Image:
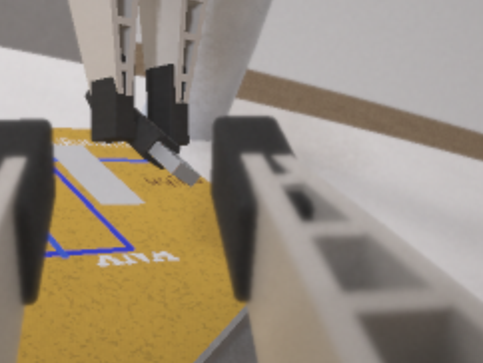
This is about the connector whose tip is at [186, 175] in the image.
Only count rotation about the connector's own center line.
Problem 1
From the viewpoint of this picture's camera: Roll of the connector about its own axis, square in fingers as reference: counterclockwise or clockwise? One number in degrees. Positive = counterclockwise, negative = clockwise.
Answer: -20

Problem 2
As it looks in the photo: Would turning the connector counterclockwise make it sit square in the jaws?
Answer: yes
